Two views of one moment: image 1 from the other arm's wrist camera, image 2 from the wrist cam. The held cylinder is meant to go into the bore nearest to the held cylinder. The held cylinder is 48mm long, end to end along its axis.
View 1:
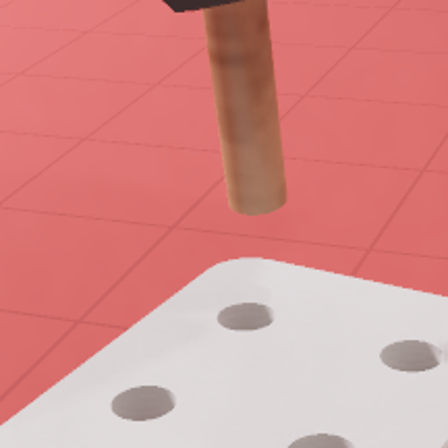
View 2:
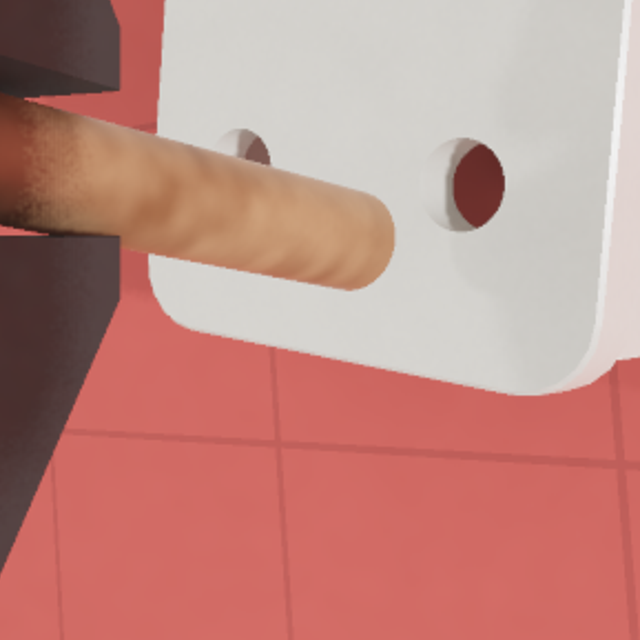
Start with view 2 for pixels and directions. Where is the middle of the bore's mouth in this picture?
(460, 185)
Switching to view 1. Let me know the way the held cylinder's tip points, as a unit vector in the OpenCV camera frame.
[0.11, 0.78, 0.62]
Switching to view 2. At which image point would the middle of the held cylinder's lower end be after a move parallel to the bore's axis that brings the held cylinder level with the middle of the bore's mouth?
(457, 239)
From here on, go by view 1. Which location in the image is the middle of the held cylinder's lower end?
(258, 199)
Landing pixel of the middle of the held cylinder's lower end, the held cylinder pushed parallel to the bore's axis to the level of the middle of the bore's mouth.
(263, 302)
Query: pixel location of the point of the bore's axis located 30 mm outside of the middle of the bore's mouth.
(234, 115)
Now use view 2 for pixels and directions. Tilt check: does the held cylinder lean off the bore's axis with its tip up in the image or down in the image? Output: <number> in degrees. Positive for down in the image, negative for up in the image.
8
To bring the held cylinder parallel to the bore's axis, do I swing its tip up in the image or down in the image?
up
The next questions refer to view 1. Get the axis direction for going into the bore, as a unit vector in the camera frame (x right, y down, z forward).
[0.05, 0.86, 0.51]
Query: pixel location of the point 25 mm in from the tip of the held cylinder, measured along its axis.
(237, 30)
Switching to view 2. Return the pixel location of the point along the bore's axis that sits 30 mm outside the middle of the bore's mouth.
(246, 177)
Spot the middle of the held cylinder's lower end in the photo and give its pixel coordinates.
(351, 240)
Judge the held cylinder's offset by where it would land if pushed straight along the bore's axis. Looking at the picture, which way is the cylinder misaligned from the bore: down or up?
Down
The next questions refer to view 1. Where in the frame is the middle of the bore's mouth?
(246, 316)
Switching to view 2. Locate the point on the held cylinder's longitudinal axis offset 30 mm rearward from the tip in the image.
(92, 181)
